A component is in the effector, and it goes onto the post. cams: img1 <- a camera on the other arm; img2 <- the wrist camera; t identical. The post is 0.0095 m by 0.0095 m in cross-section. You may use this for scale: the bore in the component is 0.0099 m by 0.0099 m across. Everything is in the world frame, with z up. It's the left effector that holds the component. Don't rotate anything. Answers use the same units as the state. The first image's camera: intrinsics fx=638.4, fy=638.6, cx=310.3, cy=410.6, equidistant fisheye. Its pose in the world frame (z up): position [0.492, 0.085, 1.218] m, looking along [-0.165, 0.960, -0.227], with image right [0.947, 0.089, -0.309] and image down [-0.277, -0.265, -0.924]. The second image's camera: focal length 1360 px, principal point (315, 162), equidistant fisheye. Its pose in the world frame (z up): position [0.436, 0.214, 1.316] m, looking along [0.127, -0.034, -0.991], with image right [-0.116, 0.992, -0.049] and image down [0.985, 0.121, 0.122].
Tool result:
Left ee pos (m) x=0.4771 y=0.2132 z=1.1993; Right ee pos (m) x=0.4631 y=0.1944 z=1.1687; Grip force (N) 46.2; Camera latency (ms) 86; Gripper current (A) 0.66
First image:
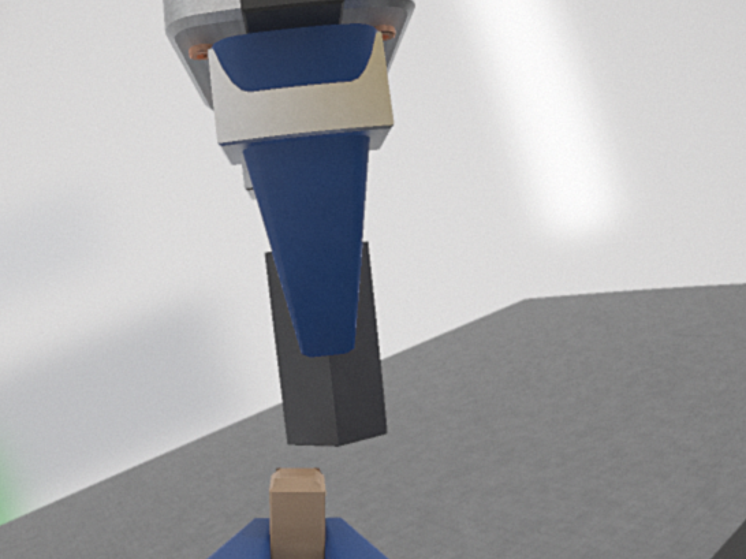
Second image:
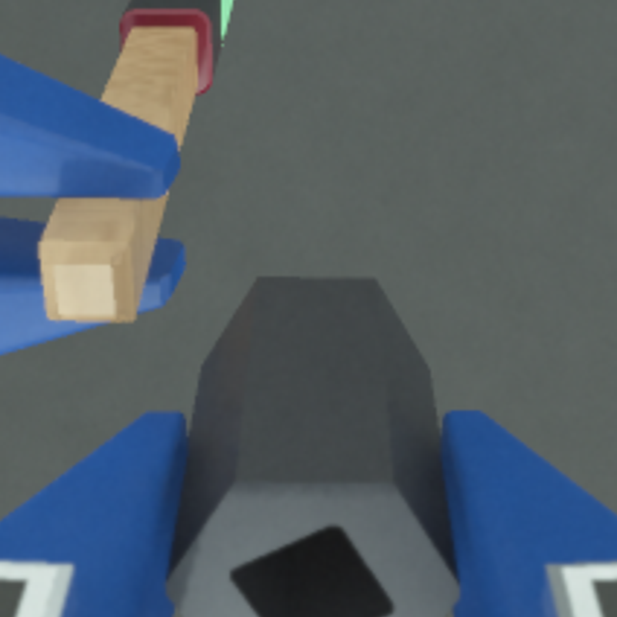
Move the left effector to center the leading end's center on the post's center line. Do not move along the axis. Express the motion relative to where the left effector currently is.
x=-0.0049 y=-0.0241 z=0.0031

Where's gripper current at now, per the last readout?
0.66 A
